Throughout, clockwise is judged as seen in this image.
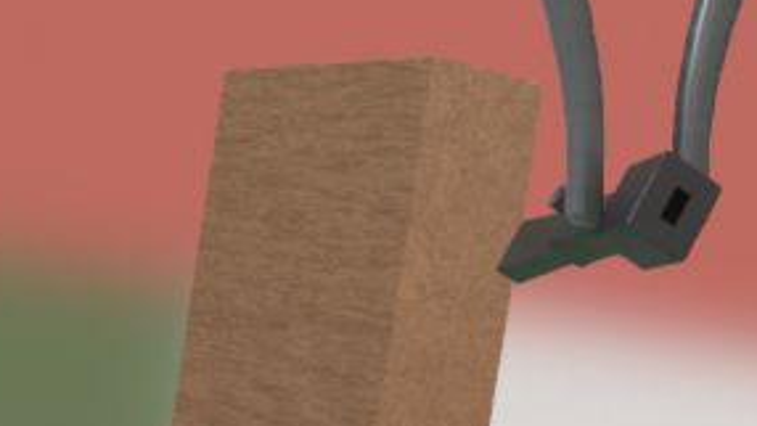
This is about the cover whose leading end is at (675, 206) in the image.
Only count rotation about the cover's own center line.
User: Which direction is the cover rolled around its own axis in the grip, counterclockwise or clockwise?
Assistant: clockwise
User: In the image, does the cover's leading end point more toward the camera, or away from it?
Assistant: toward
